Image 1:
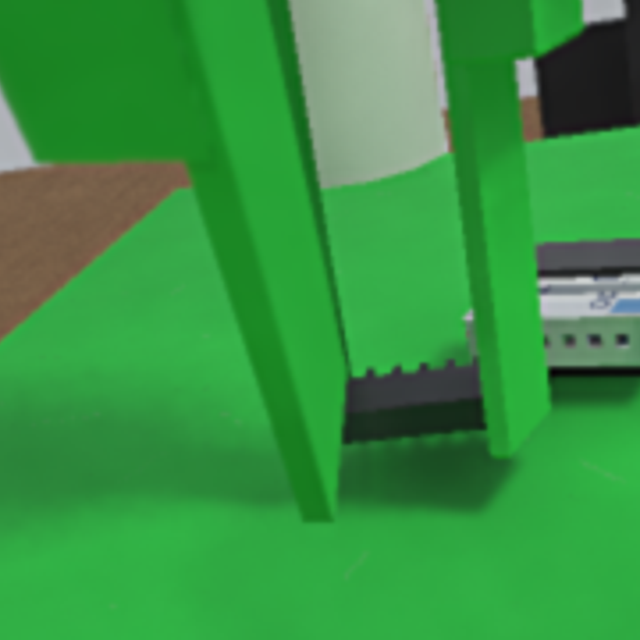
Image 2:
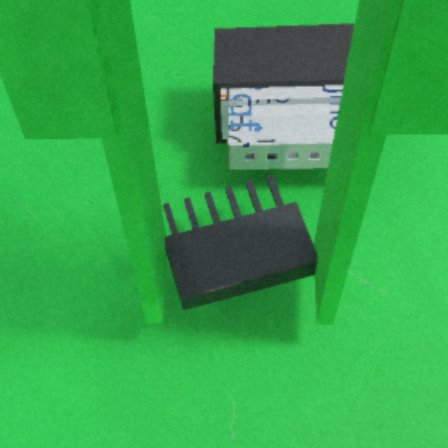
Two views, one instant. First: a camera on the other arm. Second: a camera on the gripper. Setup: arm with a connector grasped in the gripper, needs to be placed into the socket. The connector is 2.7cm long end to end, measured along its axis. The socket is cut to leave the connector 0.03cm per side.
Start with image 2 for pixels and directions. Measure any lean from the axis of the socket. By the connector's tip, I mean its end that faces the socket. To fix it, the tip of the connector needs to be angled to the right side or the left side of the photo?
It needs to be angled to the right side.

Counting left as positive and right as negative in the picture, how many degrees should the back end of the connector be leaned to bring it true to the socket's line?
17.2°

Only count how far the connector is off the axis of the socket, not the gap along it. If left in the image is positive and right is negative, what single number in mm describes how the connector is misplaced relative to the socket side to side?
+20.2 mm
